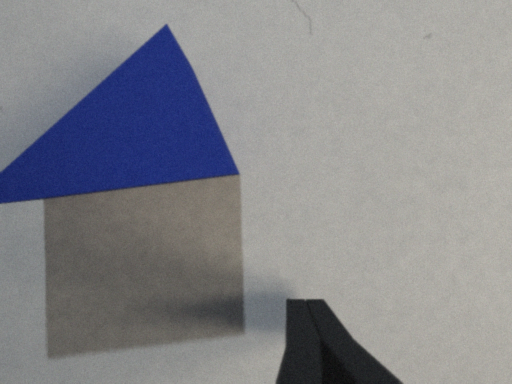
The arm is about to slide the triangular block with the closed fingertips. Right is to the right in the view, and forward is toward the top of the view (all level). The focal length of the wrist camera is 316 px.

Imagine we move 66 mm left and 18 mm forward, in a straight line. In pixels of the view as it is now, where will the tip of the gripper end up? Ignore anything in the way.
[99, 269]

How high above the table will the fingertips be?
10 mm

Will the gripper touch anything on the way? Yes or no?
No

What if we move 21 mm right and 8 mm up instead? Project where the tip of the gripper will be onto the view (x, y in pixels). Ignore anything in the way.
[380, 338]

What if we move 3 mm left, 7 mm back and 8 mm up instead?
[297, 360]
